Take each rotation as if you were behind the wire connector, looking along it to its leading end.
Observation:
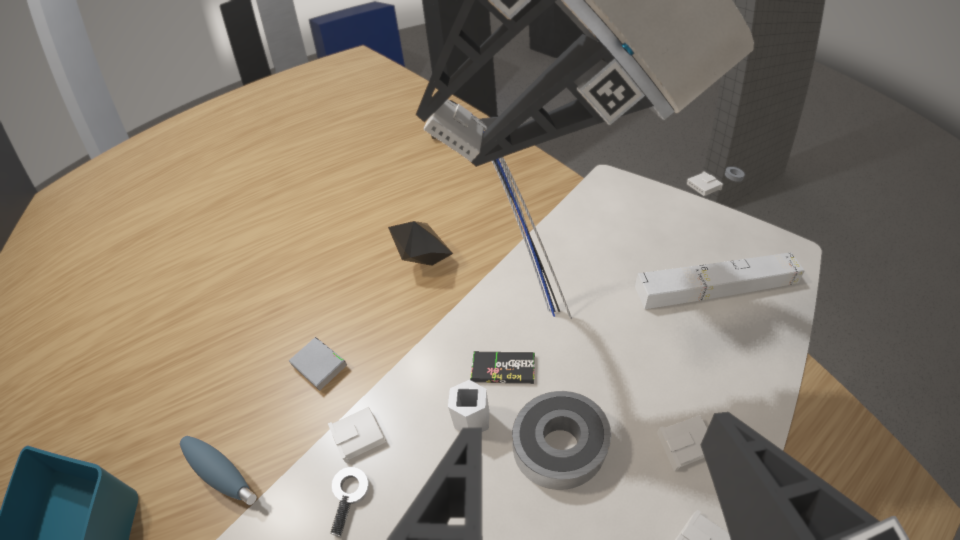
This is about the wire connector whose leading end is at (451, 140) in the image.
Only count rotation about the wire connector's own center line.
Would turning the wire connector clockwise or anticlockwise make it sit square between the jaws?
anticlockwise
